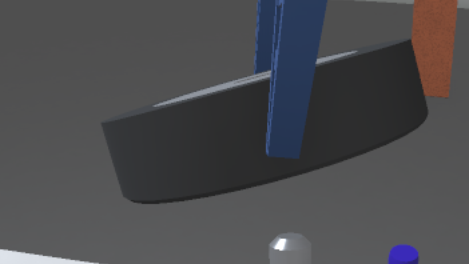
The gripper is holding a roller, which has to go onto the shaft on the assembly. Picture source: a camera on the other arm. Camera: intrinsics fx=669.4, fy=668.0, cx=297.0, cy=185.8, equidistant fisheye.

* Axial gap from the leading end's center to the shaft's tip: 13.2 mm
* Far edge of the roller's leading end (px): (276, 133)
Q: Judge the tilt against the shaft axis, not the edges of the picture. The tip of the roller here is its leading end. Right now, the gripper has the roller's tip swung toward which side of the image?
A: Right
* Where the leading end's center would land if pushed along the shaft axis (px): (276, 224)
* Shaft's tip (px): (290, 236)
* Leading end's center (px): (275, 152)
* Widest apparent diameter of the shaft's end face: 25 px
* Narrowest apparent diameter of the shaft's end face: 7 px
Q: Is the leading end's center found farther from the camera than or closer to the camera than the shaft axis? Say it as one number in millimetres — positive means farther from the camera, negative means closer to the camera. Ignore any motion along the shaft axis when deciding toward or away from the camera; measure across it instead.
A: 8.3
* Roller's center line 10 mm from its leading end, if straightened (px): (274, 96)
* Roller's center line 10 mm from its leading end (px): (260, 98)
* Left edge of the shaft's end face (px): (277, 236)
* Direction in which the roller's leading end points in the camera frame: [0.25, 0.95, 0.20]
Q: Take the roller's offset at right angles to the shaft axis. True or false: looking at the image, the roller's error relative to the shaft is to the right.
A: False
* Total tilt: 14 degrees
